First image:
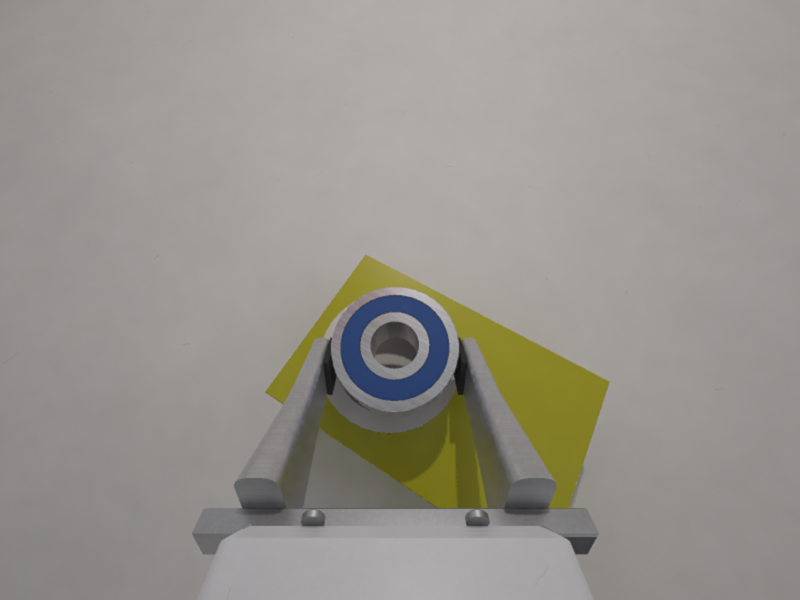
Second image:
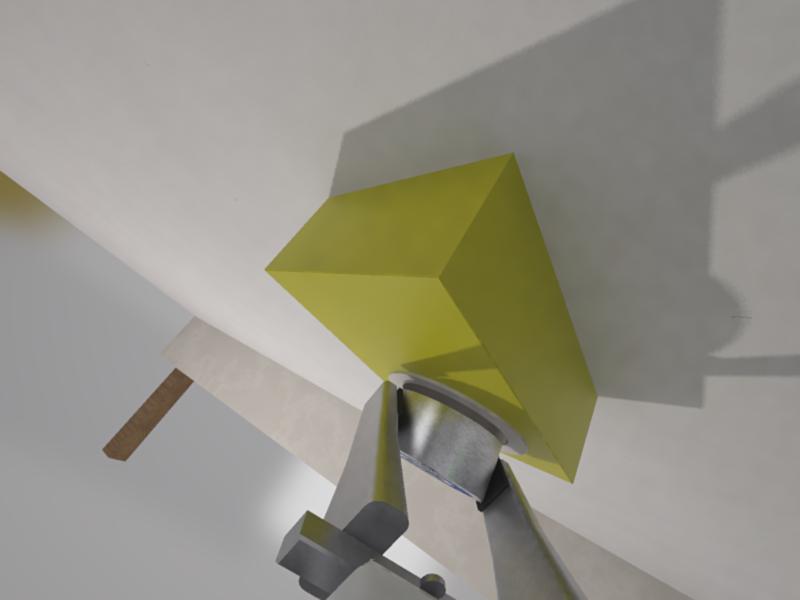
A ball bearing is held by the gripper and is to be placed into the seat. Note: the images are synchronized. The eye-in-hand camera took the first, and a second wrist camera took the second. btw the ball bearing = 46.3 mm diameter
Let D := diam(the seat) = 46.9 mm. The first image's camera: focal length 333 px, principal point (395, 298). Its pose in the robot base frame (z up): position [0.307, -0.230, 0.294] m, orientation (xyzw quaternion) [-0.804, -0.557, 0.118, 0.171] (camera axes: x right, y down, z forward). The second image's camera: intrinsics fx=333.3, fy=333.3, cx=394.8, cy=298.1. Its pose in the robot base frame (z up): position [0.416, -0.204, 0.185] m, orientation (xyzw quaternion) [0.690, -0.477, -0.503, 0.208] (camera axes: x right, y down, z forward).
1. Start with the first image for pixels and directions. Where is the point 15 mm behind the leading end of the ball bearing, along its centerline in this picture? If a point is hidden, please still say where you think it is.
(395, 348)
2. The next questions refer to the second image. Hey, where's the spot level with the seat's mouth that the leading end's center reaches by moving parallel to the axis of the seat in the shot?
(449, 411)
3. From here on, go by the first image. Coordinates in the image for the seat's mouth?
(390, 356)
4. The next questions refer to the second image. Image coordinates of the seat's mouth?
(452, 414)
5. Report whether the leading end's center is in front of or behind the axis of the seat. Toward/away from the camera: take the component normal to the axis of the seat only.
In front
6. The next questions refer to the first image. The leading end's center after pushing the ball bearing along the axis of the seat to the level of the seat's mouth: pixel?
(396, 359)
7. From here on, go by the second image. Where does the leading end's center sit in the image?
(445, 419)
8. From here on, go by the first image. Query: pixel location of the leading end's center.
(396, 357)
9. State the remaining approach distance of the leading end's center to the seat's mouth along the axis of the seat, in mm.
4 mm
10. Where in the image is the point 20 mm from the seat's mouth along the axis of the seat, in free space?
(389, 343)
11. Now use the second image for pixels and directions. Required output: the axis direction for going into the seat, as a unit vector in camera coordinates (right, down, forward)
[0.50, -0.77, 0.41]
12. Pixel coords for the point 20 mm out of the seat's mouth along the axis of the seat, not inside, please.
(430, 461)
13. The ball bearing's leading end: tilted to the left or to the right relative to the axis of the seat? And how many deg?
1.3° left
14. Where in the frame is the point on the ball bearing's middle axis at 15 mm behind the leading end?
(429, 455)
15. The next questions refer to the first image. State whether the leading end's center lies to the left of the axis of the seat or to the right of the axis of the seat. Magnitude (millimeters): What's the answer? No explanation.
3 mm right
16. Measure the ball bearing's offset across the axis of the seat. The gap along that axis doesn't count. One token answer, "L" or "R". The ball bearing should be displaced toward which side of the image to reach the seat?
L
